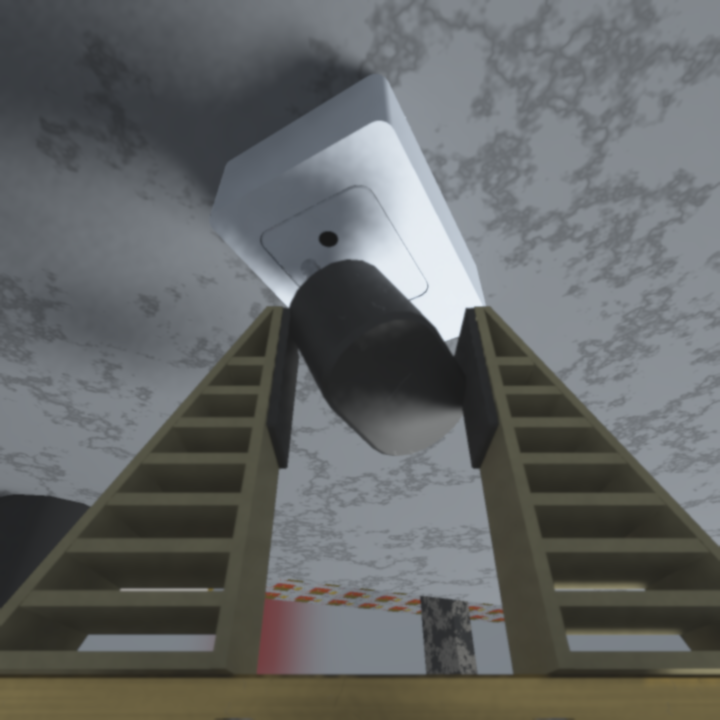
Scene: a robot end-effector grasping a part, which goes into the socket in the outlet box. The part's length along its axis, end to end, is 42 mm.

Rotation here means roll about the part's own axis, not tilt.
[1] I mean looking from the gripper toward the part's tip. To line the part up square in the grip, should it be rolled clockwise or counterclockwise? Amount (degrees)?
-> 31.5 deg clockwise
